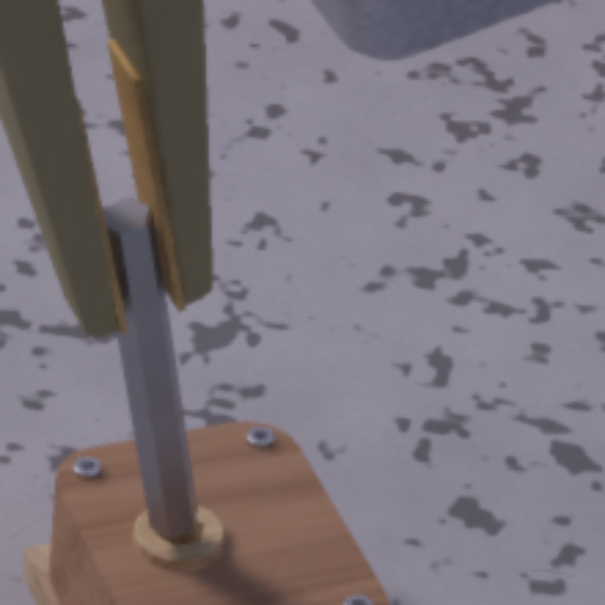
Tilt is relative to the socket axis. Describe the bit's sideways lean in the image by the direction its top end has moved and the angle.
Left, 9.6°
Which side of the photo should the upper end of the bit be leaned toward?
The right.
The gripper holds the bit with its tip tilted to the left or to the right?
The tip is tilted to the right.
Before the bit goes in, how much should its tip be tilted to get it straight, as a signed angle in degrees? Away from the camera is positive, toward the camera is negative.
-11.3°
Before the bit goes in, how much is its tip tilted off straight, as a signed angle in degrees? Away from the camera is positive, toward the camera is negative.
+11.3°
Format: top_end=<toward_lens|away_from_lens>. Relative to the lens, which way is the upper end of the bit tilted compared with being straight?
top_end=toward_lens
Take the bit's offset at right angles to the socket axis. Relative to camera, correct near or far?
Far
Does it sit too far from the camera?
No.
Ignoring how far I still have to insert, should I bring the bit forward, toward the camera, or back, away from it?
I should bring it back.
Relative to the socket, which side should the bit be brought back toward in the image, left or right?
Right
